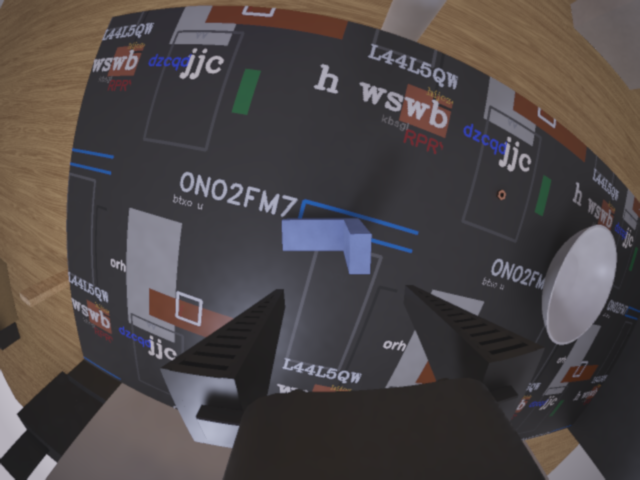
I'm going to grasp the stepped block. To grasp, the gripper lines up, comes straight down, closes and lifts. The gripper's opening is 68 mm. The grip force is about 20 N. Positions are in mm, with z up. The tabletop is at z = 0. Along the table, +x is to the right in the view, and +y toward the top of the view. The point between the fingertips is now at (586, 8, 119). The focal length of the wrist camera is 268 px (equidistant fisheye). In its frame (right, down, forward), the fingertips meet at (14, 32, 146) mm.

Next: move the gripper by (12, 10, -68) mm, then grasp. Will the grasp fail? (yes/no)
no
